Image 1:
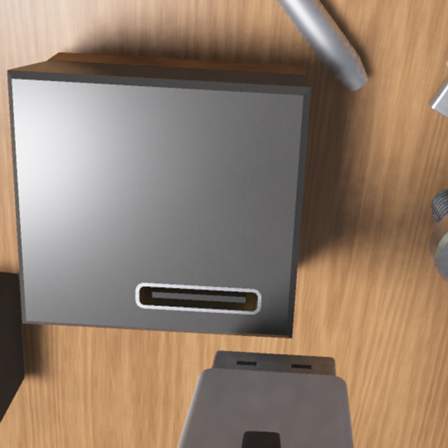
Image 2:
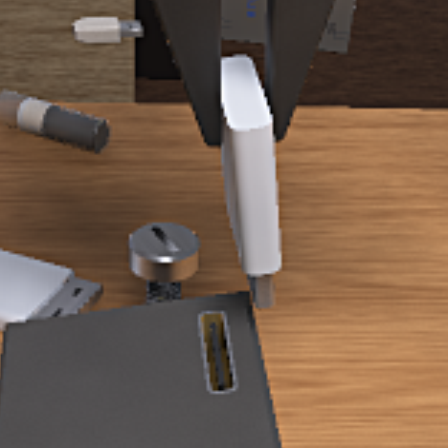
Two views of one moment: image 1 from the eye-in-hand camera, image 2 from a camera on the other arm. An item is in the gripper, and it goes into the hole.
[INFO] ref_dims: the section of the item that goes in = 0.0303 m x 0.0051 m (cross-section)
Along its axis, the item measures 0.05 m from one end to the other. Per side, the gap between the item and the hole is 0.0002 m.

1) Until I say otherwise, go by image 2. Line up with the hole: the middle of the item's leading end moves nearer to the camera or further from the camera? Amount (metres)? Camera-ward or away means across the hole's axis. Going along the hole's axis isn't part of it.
0.0211 m nearer

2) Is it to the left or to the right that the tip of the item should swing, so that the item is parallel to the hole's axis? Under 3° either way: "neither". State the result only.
neither

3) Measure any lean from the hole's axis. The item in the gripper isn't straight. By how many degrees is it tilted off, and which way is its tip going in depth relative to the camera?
3°, tip away from the camera

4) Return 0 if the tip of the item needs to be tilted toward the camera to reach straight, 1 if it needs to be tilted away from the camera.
0

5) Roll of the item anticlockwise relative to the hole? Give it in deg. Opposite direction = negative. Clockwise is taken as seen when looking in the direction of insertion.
+1

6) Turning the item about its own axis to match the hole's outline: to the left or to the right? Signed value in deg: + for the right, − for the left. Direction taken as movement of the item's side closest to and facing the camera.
-1

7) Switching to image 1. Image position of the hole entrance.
(198, 298)

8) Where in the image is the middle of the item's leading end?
(274, 362)

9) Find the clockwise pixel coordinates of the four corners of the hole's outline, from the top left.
(139, 285), (258, 292), (257, 311), (139, 304)

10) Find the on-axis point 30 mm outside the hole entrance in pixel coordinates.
(182, 360)

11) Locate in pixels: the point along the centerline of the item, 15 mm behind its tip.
(271, 396)

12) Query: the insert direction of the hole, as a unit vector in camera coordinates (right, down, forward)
[0.02, -0.29, 0.96]

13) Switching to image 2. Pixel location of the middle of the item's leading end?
(255, 272)

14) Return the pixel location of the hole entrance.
(216, 350)

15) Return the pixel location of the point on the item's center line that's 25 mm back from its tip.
(248, 188)

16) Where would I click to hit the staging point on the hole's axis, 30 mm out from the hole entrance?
(204, 247)

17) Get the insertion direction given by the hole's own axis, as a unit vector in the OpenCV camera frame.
[0.12, 0.73, 0.67]

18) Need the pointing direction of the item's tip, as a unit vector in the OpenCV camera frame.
[0.12, 0.70, 0.70]

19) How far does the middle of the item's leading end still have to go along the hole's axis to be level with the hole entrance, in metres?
0.0074 m

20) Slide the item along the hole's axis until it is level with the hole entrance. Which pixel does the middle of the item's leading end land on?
(257, 295)

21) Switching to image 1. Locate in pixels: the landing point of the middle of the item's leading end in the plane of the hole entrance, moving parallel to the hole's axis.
(274, 347)

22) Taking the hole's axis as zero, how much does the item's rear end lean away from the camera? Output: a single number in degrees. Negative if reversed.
0

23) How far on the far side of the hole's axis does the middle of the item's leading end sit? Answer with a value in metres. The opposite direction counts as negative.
+0.0114

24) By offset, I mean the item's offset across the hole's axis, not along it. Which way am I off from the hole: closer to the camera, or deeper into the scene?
Deeper into the scene.
